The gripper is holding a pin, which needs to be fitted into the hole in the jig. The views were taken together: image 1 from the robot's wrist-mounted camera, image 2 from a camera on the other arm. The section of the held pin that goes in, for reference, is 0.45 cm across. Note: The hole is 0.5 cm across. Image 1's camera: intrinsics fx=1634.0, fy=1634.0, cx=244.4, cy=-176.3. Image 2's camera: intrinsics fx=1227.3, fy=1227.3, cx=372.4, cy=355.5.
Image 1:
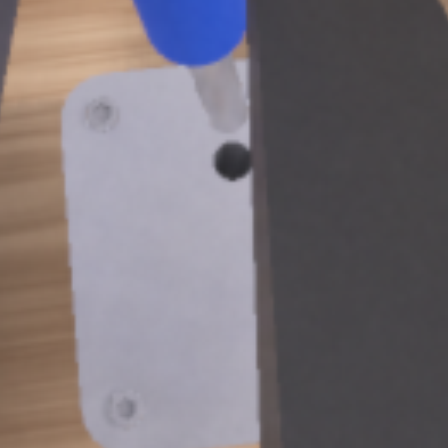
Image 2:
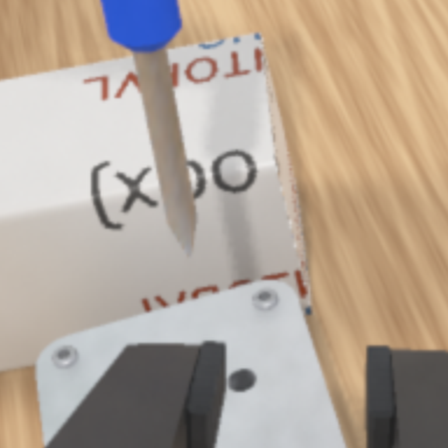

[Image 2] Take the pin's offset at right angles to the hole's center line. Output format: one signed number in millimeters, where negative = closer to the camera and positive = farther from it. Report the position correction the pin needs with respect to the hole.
-1
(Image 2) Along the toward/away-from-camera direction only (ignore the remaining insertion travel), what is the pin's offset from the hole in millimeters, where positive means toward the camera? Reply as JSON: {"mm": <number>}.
{"mm": -1}
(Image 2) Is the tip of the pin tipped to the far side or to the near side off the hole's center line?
near side
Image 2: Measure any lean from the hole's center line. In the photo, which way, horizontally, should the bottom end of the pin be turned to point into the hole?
Right
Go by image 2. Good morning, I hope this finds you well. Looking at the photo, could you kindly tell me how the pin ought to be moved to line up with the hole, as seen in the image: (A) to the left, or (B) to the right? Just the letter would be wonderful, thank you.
B
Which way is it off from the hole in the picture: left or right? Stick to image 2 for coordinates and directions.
Left
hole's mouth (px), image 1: (232, 161)
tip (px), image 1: (233, 131)
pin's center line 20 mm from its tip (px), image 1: (215, 74)
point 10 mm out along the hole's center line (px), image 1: (235, 146)
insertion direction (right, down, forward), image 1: [-0.04, 0.37, 0.93]
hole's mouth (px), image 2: (241, 380)
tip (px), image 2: (189, 256)
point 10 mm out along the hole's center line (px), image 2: (229, 341)
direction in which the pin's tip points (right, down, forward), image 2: [0.06, 0.75, 0.66]
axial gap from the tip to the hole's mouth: 29 mm
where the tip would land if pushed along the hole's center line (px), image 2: (230, 378)
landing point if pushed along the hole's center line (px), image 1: (225, 175)
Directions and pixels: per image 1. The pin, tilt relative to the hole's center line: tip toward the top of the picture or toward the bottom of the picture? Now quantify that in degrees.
5° down
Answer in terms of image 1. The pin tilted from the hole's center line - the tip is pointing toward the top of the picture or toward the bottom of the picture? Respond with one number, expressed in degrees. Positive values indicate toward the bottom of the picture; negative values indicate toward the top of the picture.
5
